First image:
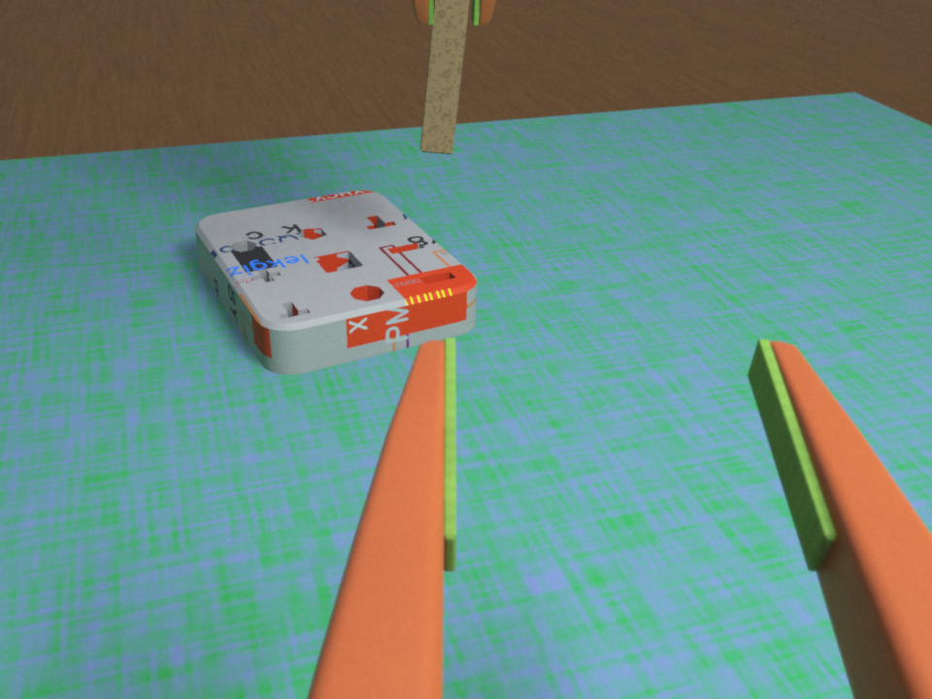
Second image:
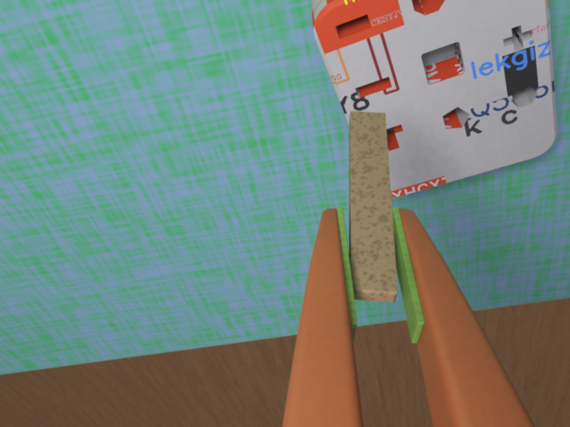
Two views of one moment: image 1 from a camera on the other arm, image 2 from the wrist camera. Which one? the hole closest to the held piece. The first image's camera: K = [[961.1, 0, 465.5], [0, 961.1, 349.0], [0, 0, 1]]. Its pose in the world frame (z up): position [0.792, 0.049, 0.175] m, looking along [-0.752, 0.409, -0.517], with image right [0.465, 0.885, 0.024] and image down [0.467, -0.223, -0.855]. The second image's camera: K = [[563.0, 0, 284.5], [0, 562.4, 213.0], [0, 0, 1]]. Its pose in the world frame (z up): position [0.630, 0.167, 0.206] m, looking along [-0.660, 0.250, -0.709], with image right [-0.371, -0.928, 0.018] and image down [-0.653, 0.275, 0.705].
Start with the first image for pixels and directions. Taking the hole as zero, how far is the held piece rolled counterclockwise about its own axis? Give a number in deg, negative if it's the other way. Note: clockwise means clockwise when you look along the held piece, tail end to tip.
-23
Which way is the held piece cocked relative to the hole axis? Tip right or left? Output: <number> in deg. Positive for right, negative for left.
-5
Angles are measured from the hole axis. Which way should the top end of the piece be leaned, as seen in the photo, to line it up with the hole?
Left
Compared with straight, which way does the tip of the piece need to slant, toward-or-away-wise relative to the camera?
Away from the camera
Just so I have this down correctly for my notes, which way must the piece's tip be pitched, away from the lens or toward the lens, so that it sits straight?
Away
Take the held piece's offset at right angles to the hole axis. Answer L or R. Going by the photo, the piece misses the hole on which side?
L
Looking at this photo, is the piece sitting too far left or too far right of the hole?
It's sitting too far left.
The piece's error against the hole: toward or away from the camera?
Away
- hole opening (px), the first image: [437, 277]
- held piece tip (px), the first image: [436, 151]
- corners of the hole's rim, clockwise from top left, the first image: [419, 277], [449, 271], [456, 277], [426, 284]
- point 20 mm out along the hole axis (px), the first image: [438, 221]
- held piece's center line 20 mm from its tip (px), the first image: [442, 87]
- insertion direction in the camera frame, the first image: [-0.02, 0.86, 0.52]
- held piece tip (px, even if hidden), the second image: [367, 116]
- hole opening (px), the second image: [353, 26]
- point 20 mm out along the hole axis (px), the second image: [360, 57]
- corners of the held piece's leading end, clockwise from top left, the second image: [352, 111], [383, 113], [381, 121], [351, 119]
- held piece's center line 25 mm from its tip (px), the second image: [369, 175]
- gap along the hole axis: 0.0405 m
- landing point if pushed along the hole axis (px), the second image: [352, 46]
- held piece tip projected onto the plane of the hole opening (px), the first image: [435, 268]
